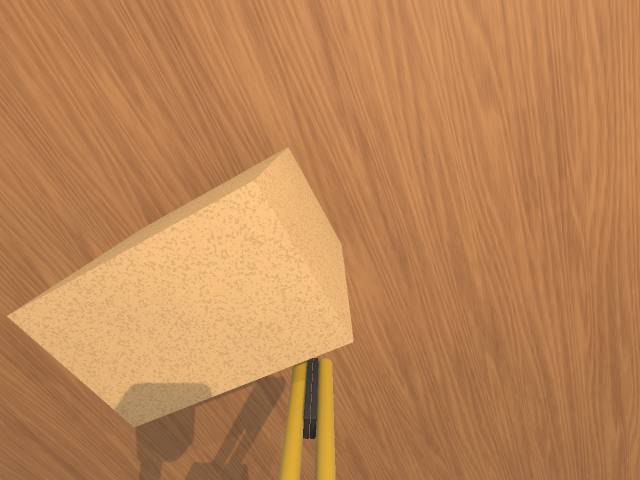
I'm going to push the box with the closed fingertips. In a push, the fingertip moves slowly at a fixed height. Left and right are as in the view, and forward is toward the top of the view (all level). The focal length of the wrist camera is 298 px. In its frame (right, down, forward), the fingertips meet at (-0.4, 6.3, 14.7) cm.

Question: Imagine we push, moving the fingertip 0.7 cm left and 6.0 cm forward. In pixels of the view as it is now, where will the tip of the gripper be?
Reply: (293, 259)

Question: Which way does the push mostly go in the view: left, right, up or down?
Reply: up

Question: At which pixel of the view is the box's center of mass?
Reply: (220, 270)

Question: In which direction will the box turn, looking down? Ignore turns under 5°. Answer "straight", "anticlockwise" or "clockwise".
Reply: anticlockwise

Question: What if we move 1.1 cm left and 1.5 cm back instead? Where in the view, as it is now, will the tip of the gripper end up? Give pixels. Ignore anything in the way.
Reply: (291, 388)

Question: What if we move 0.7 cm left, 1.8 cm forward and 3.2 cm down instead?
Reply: (302, 298)

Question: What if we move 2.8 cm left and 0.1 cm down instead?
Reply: (257, 364)

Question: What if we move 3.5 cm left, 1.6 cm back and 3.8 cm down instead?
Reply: (260, 337)

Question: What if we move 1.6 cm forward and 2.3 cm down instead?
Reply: (314, 312)

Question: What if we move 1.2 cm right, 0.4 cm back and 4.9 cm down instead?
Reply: (334, 312)
